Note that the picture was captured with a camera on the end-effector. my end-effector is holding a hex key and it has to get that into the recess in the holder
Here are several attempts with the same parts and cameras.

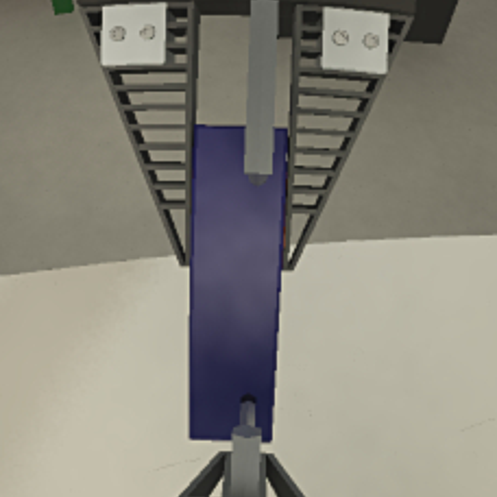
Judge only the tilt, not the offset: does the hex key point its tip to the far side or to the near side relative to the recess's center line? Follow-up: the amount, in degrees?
0°

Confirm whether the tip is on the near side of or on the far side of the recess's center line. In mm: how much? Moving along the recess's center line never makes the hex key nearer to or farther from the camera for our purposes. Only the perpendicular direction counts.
0.0 mm
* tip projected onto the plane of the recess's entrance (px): (248,401)
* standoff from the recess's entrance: 5.2 mm

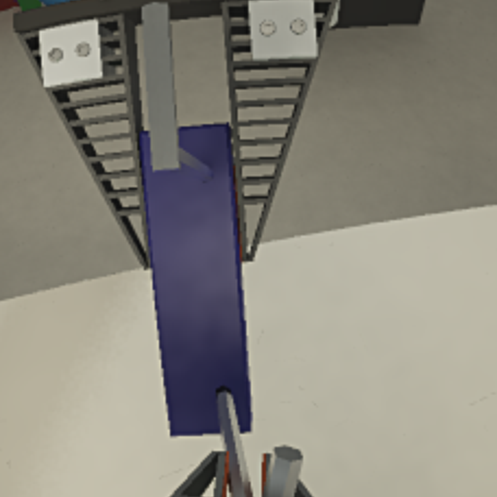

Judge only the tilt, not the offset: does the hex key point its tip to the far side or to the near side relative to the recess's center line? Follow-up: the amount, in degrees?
3° to the near side

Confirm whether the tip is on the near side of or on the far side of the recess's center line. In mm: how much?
1.9 mm to the near side
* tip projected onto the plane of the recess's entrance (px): (225,387)
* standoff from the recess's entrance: 8.7 mm

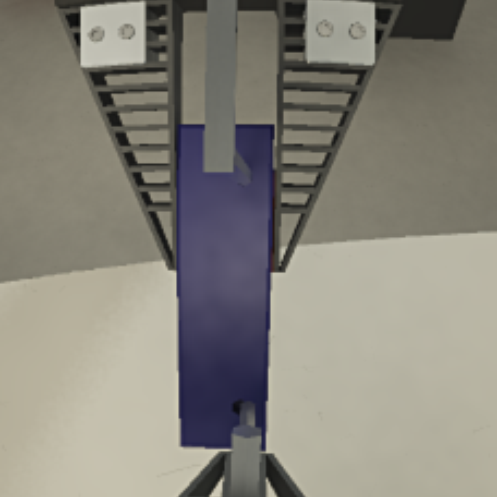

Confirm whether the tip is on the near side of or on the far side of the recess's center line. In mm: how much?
0.3 mm to the near side
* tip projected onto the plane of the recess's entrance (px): (248,407)
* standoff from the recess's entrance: 0.2 mm

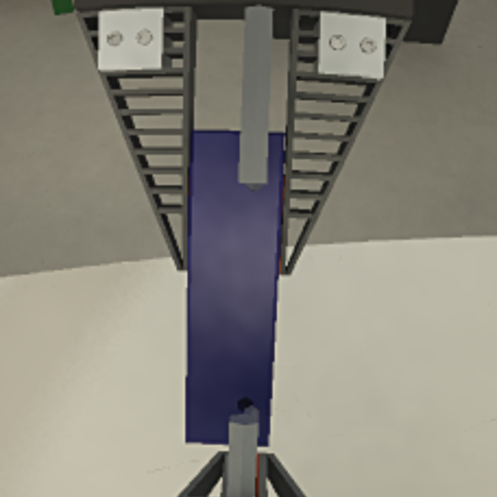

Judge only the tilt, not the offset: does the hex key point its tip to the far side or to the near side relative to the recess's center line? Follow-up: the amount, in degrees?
2° to the far side

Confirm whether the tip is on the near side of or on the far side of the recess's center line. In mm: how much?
0.2 mm to the far side
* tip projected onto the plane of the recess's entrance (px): (251,405)
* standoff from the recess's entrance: 5.5 mm

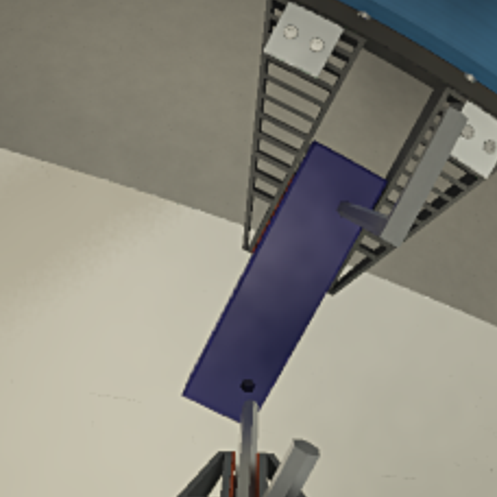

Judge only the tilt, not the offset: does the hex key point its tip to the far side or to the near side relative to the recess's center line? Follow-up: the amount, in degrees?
2° to the far side

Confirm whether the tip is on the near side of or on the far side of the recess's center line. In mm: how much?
2.8 mm to the near side
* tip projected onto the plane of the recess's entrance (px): (252,378)
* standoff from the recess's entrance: 22.4 mm

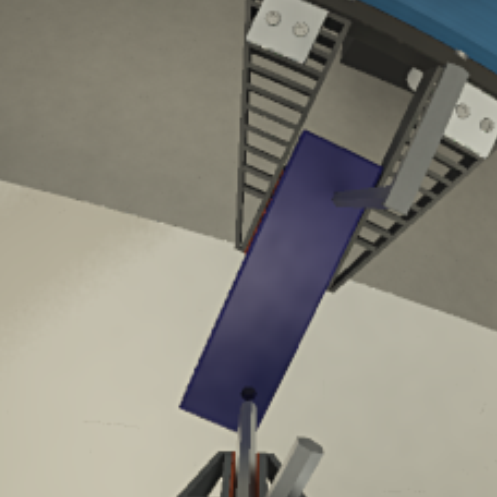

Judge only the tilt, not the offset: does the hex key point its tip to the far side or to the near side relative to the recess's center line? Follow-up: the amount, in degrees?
0°

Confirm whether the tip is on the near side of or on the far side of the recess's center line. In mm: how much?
0.0 mm
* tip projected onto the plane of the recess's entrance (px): (248,393)
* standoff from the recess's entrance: 11.6 mm

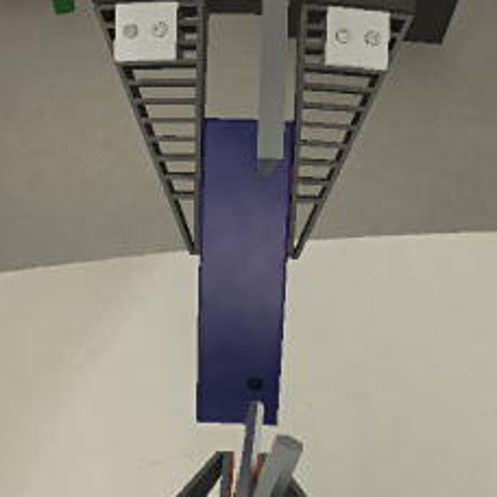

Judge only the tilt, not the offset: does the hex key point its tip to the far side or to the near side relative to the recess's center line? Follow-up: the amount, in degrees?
0°

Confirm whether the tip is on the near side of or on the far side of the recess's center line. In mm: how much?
2.6 mm to the far side
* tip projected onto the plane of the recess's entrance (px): (255,392)
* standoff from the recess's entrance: 11.9 mm

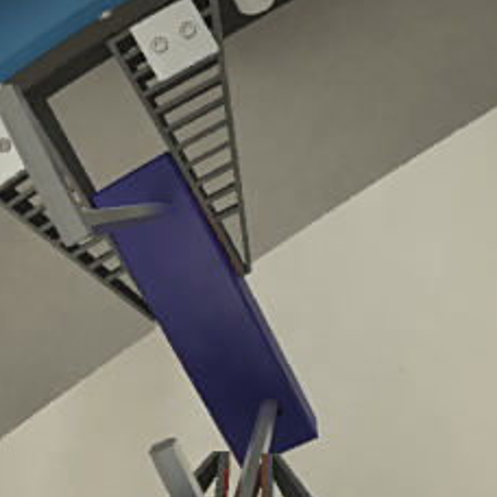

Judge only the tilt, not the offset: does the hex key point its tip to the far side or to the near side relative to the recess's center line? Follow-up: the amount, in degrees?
1° to the near side

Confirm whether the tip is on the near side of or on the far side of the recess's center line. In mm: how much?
2.5 mm to the near side
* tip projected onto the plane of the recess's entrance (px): (270,402)
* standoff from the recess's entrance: 1.8 mm
